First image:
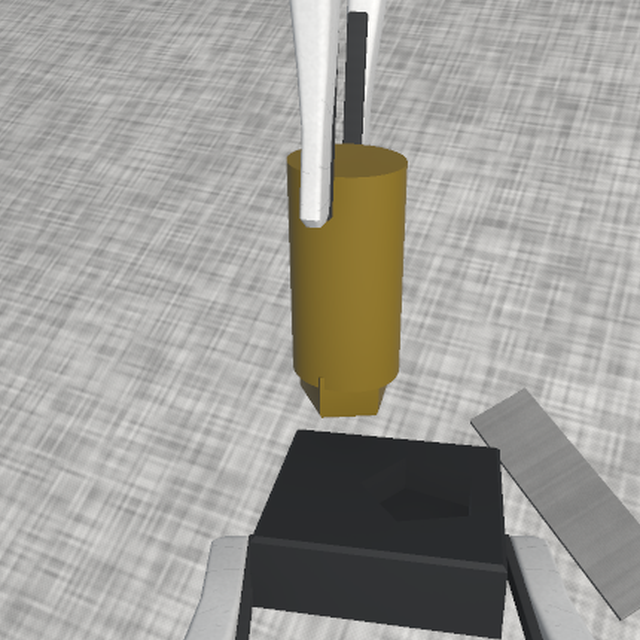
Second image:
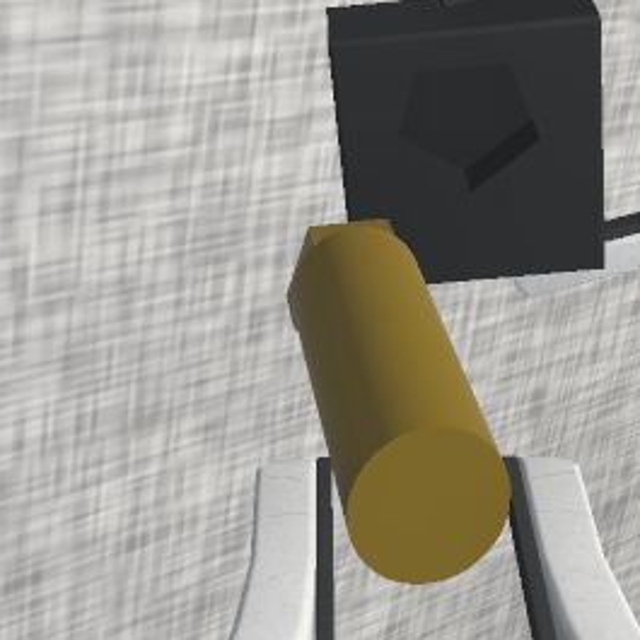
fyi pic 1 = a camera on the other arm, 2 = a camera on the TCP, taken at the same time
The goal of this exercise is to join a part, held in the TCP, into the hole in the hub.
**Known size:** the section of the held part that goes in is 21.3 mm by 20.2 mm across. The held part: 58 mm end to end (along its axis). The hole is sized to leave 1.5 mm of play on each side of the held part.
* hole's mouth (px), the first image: (421,489)
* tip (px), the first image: (345,394)
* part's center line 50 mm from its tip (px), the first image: (346,196)
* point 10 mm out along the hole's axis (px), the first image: (423,447)
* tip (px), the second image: (348,267)
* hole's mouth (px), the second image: (465,124)
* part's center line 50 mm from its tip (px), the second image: (415,465)
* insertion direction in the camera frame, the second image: [0.00, -0.40, 0.92]
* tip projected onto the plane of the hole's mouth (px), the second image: (346,237)
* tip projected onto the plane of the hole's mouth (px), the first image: (344,430)
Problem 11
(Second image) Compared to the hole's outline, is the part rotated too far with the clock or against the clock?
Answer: with
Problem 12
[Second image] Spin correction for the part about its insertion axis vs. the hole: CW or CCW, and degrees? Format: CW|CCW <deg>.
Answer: CCW 4
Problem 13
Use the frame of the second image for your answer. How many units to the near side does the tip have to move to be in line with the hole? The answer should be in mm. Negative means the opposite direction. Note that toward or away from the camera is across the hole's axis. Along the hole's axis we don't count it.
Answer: +19
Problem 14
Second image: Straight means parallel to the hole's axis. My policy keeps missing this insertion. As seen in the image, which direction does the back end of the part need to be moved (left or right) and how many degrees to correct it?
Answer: Left, 9 degrees
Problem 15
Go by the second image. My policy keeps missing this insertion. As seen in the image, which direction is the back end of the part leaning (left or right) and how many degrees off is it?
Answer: Right, 9 degrees
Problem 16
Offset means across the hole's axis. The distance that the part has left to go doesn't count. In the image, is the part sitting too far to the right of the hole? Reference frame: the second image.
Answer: No
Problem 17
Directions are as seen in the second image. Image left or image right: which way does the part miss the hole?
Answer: Image left
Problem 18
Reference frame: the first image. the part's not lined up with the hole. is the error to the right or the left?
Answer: to the left
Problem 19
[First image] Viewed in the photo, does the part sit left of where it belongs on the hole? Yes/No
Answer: Yes
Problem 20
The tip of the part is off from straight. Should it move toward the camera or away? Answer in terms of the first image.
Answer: toward
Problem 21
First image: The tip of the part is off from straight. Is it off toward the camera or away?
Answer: away
